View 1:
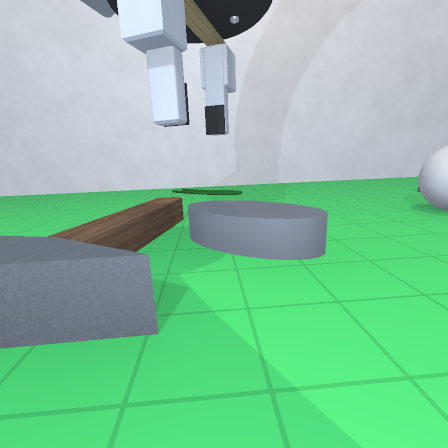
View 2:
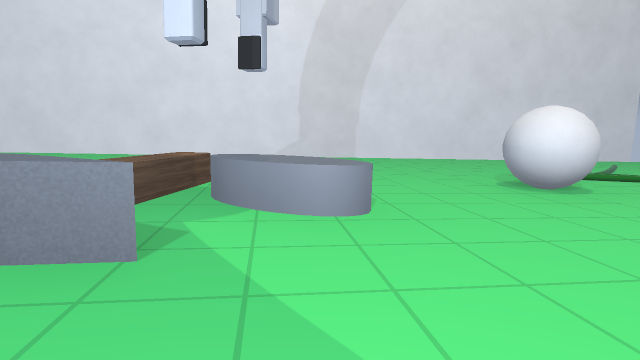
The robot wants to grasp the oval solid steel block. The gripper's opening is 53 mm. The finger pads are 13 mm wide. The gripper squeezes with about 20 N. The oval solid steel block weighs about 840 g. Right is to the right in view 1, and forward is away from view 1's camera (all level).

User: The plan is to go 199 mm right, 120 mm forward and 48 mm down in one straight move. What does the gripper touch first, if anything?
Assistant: Nothing
